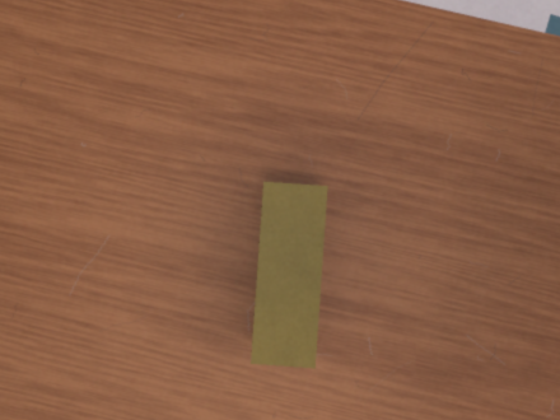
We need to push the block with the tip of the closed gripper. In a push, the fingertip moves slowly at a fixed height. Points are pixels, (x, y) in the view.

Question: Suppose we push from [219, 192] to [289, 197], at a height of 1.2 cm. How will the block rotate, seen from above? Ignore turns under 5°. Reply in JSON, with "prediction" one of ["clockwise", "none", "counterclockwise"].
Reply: {"prediction": "clockwise"}
